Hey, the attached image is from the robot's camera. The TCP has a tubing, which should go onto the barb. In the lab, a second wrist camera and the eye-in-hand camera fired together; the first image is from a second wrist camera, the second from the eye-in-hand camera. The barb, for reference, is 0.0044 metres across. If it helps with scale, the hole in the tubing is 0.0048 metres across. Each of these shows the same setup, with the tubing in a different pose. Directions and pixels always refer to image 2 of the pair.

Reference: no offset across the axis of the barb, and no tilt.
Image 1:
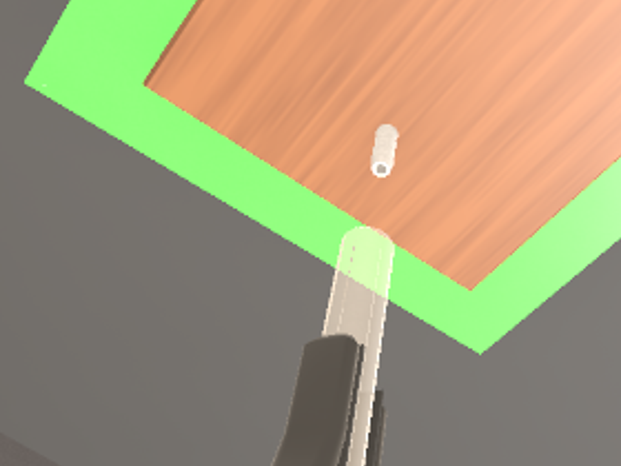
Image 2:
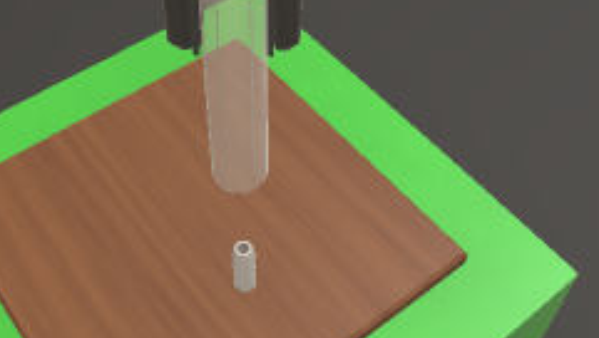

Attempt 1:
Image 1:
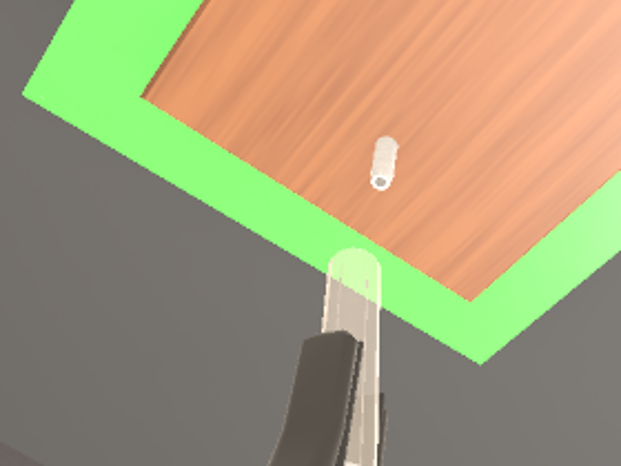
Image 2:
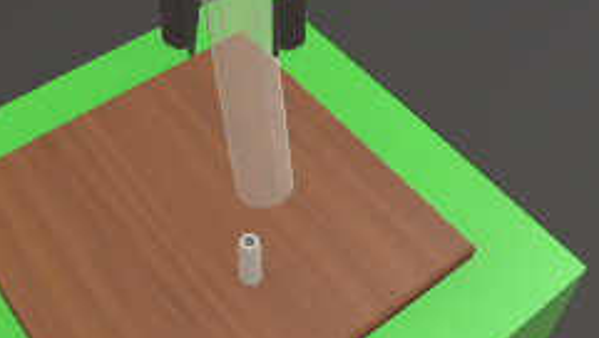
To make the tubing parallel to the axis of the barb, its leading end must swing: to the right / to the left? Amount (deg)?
Left, 5.6 degrees

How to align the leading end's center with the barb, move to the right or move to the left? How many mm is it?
Left, 3 mm

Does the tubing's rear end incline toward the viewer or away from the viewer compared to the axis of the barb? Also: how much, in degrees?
Away, 7.3 degrees
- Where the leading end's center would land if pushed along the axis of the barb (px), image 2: x=265, y=257
